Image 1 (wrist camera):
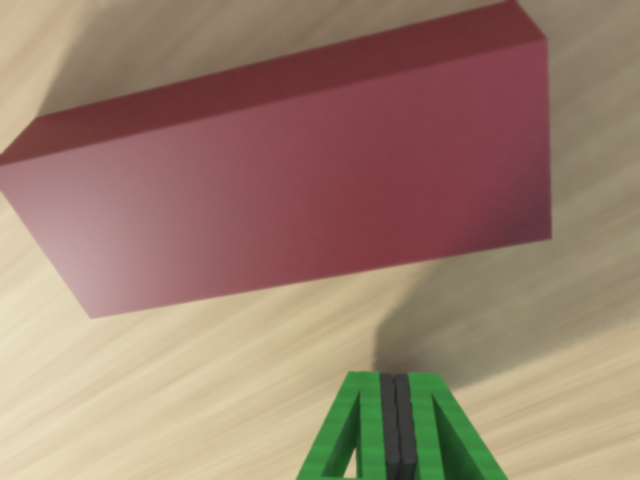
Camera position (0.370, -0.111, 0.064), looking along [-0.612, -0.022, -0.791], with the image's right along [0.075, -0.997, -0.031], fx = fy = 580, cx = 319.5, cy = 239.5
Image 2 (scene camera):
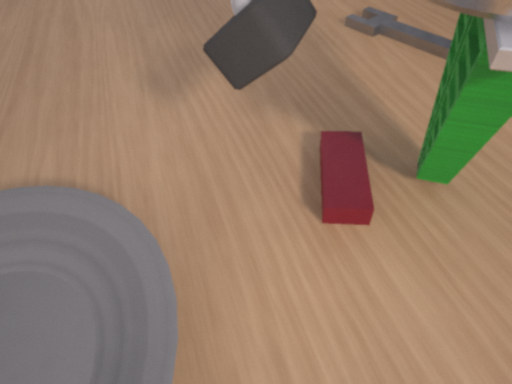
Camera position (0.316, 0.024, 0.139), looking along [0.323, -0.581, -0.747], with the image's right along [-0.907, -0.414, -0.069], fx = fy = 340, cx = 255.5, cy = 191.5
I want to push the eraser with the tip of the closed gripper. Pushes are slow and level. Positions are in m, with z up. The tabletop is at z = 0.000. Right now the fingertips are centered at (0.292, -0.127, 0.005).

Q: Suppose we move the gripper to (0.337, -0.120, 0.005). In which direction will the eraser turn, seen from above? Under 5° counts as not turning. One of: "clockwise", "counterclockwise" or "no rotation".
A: counterclockwise
